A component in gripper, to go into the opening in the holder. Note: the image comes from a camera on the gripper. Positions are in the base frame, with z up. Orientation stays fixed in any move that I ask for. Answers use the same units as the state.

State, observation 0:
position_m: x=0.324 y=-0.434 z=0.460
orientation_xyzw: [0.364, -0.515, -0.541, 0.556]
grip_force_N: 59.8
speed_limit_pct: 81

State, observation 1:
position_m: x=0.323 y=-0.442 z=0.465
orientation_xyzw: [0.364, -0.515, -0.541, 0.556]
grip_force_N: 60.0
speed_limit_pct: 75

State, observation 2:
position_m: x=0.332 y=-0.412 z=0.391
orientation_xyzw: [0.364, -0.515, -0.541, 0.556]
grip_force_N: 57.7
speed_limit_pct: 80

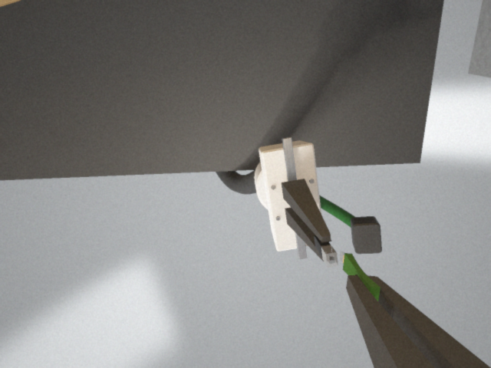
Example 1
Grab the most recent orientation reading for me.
[0.364, -0.515, -0.541, 0.556]

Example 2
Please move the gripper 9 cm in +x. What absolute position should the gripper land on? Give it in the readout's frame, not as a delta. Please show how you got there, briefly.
Now at x=0.332 y=-0.412 z=0.391
Move by x=0.090 y=0.000 z=0.000
x: 0.332 + 0.090 = 0.422
y: -0.412 + 0.000 = -0.412
z: 0.391 + 0.000 = 0.391
So: x=0.422 y=-0.412 z=0.391

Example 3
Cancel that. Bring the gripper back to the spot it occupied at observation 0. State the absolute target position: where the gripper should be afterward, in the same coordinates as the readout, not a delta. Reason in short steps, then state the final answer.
Now at x=0.332 y=-0.412 z=0.391
Move by x=-0.008 y=-0.022 z=0.069
x: 0.332 - 0.008 = 0.324
y: -0.412 - 0.022 = -0.434
z: 0.391 + 0.069 = 0.460
So: x=0.324 y=-0.434 z=0.460
